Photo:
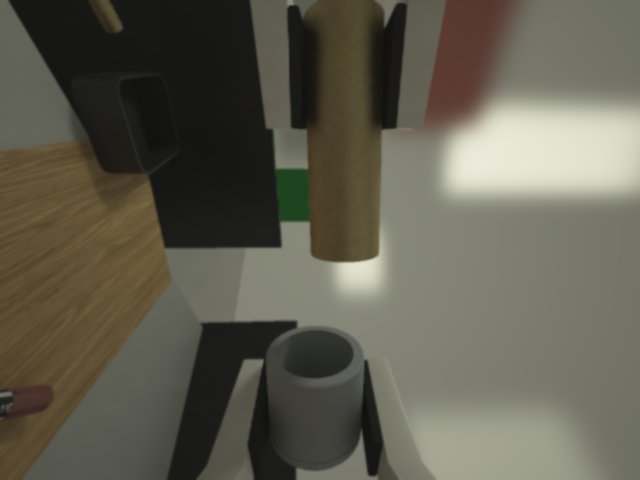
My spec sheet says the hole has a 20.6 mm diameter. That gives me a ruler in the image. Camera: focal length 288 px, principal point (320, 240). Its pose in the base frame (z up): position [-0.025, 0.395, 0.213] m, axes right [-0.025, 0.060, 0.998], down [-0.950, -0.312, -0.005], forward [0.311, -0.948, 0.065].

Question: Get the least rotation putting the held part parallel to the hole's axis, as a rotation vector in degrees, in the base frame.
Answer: [1, -1, 1]

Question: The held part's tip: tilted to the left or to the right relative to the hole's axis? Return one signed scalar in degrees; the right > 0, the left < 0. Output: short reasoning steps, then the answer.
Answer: Tip at (344, 252)
50 mm back along its center line: (343, 52)
If it were straight, that would be at (349, 50)
The difference has a component of 5.6 px to the left
At about 4.2 px/mm, that's 5.6 / 4.2 = 1.3 mm
Its back end leans asin(1.3 / 50) = 1° that way, so its tip points to the right
So: 1

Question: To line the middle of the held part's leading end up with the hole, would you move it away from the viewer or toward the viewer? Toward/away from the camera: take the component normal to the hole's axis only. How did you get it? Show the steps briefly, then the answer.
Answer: Tip at (344, 252), hole at (315, 351)
Gap along the axis ≈ 24.6 mm
Pushed straight in, it lands at (342, 330)
Its miss has a component of 21.2 px away from the viewer
Scale that way ≈ 2.06 px/mm
Offset = 21.2 / 2.06 = 10.3 mm
So: Toward

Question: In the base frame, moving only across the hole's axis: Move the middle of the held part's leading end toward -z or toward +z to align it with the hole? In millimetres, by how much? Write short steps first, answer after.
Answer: Move to the right ≈ -7.7 mm, along [-0.05, 0.09, 0.99]
Move away from the viewer ≈ -10.3 mm, along [0.54, -0.84, 0.10]
z: -7.7 × 0.99 + -10.3 × 0.1 = -8.7 mm
So: -z, 8.7 mm

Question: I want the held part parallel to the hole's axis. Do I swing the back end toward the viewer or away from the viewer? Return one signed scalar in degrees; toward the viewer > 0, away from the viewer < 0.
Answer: 1

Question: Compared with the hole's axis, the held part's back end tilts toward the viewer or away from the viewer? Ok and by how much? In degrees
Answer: Away, 1°

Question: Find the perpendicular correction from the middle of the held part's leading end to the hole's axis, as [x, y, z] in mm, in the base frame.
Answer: [-5.2, 7.9, -8.7]

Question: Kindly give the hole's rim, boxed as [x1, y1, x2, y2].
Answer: [276, 330, 353, 378]

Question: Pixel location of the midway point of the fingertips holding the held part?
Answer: (342, 129)

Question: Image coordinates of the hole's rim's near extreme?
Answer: (312, 378)

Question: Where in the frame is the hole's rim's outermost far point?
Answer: (317, 329)

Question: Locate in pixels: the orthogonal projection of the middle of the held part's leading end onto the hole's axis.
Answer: (315, 264)
